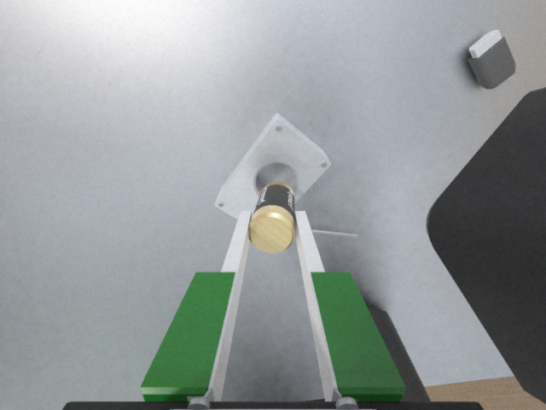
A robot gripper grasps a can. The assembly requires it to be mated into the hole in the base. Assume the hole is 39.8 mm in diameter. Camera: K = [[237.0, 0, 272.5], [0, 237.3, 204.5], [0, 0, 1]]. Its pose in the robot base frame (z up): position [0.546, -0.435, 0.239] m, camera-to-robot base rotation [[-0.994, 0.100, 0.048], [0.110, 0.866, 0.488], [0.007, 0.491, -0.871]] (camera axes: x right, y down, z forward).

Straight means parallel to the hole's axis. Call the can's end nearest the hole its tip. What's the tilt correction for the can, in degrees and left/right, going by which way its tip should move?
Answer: 4.8° left
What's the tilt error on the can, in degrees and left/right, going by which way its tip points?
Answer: 4.8° right
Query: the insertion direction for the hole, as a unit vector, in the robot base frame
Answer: [0.00, 0.00, -1.00]
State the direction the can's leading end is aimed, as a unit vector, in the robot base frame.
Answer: [-0.08, 0.11, -0.99]
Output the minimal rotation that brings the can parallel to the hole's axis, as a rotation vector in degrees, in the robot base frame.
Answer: [-6, -4, 0]
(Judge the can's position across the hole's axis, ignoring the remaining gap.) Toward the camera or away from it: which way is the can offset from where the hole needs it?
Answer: Away
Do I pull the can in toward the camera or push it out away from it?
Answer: Pull it in toward the camera, 7 mm.
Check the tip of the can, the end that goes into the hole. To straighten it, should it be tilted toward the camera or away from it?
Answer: Toward the camera
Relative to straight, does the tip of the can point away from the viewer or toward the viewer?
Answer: away
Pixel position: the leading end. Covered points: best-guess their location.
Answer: (277, 197)
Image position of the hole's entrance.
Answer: (276, 184)
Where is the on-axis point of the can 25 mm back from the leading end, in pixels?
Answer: (275, 208)
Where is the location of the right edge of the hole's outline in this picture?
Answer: (298, 182)
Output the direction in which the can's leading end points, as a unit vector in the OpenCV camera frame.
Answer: [0.08, -0.40, 0.91]
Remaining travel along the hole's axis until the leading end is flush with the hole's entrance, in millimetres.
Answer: 13 mm
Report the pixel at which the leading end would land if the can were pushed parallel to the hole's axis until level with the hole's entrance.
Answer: (277, 190)
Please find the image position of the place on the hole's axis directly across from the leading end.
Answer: (277, 190)
